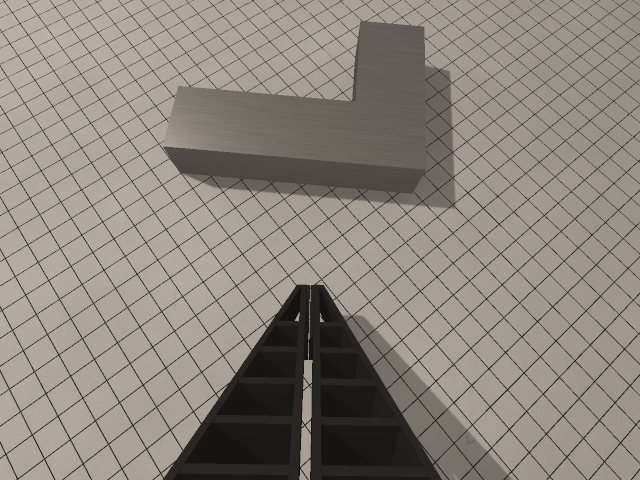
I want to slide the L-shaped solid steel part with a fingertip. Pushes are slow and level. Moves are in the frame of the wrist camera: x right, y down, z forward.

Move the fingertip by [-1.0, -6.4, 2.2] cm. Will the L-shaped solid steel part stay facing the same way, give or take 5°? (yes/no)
no

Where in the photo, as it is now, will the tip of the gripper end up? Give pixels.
[284, 119]

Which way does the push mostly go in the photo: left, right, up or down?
up

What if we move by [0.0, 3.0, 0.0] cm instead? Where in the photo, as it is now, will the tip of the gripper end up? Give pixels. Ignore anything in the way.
[310, 388]

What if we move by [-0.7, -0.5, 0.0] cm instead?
[289, 278]
